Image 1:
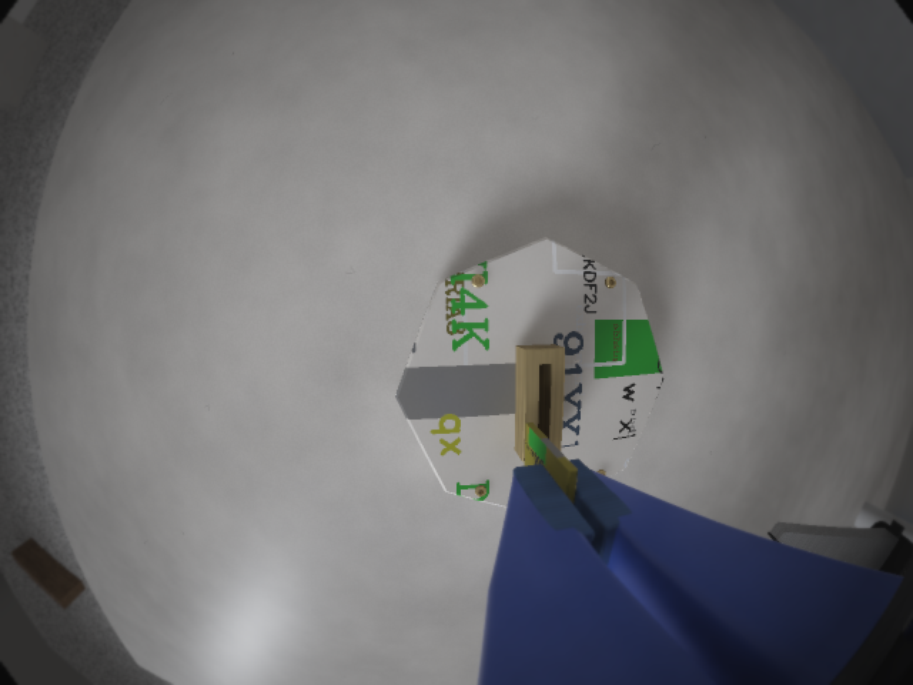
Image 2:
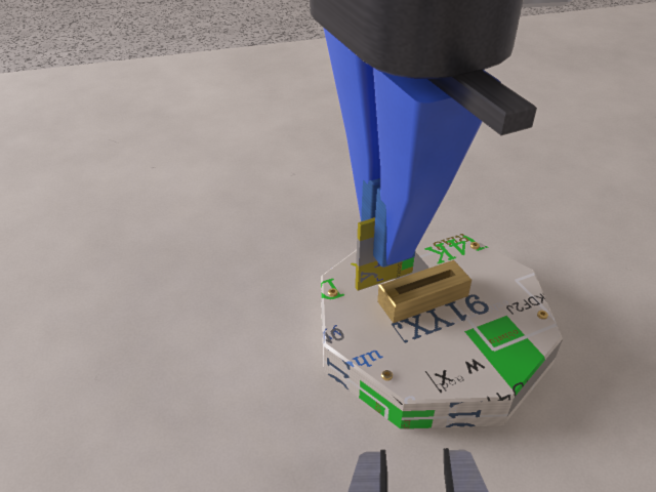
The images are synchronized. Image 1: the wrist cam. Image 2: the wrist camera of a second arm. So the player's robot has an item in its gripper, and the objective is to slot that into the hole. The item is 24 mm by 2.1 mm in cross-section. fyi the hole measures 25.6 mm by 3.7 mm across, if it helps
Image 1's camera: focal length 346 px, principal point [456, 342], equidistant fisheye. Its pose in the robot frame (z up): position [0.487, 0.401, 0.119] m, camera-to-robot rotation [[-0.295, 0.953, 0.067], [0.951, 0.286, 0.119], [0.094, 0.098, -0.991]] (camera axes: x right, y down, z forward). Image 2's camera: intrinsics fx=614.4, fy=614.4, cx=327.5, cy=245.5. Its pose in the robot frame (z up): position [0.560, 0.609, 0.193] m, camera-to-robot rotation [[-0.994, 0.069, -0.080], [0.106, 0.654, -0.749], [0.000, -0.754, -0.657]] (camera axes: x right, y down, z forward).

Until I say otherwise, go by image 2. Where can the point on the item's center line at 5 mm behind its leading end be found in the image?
[384, 270]
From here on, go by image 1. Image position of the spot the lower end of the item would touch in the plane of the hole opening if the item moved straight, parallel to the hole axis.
[525, 456]
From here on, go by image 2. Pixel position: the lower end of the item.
[384, 280]
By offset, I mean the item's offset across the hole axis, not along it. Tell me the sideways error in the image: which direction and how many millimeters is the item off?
Left, 15.9 mm
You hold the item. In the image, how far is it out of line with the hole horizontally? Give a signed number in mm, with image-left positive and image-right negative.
+15.9 mm
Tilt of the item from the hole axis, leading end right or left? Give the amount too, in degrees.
0°
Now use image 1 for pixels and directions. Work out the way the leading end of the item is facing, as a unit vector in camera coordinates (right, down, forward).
[-0.09, -0.10, 0.99]
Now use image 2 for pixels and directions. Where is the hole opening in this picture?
[425, 281]
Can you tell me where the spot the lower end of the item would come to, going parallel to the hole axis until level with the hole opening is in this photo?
[383, 284]
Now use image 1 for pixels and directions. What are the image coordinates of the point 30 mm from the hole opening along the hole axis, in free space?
[589, 444]
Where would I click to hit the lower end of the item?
[527, 460]
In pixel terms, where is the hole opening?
[544, 406]
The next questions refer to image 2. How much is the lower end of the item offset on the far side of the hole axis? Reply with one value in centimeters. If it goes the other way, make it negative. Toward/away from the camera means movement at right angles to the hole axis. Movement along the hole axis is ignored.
-0.45
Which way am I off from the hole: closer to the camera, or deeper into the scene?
Closer to the camera.
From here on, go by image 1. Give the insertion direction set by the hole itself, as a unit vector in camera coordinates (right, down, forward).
[-0.09, -0.10, 0.99]
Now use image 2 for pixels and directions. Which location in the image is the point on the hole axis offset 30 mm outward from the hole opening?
[434, 221]
